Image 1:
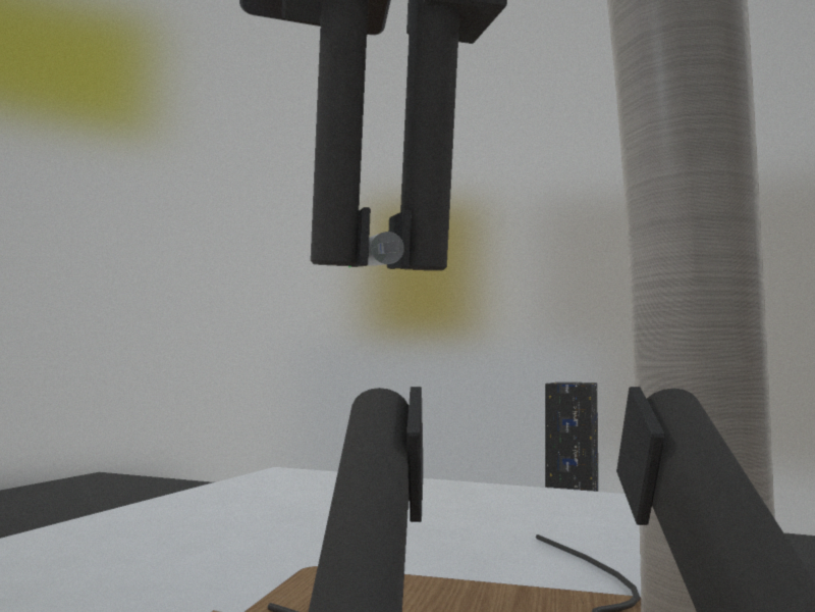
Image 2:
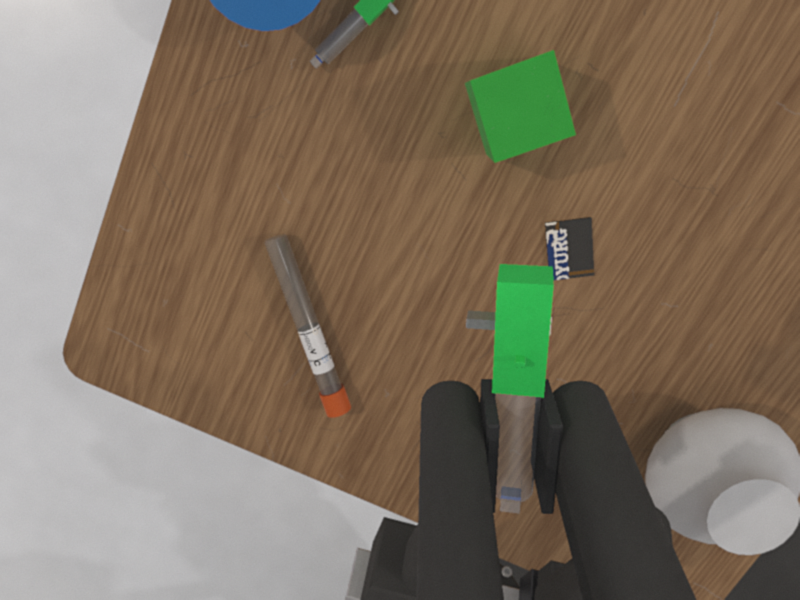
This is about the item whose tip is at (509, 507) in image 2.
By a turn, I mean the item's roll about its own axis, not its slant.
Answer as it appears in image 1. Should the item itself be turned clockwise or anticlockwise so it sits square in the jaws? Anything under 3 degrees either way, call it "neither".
Clockwise

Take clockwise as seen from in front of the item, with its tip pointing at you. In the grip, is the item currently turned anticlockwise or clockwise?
Anticlockwise

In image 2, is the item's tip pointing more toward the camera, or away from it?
Away

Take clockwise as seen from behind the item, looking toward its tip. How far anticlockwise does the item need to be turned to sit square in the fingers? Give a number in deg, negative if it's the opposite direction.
8.6
